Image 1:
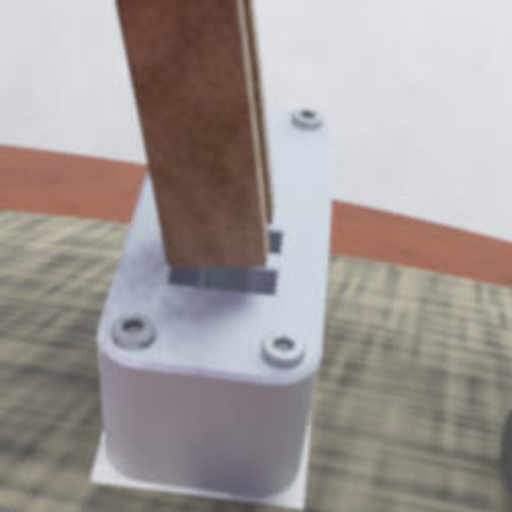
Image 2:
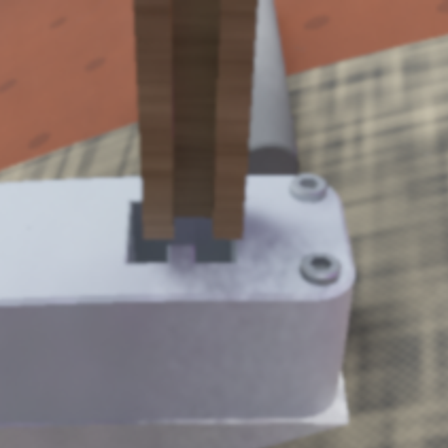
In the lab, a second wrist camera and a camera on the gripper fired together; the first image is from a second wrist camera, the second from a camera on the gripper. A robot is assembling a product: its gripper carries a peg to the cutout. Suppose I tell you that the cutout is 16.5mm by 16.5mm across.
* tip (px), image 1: (223, 240)
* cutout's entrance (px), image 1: (226, 255)
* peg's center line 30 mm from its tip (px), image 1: (198, 67)
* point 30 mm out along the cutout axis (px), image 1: (236, 88)
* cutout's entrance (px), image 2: (181, 229)
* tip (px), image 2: (193, 208)
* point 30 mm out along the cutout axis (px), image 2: (177, 62)
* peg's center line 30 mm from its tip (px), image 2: (195, 52)
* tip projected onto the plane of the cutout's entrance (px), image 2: (193, 231)
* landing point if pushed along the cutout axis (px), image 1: (221, 262)

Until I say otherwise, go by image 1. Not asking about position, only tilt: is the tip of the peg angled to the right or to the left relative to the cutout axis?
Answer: right

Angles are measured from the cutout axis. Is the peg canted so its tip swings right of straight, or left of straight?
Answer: Right

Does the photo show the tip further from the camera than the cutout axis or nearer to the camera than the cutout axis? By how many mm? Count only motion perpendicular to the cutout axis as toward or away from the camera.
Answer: nearer, 1.9 mm

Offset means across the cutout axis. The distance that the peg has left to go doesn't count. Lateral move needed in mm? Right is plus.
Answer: 0.7 mm

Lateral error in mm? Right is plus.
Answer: -0.7 mm

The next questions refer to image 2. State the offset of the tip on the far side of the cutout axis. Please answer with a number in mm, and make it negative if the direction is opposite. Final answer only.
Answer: -0.5
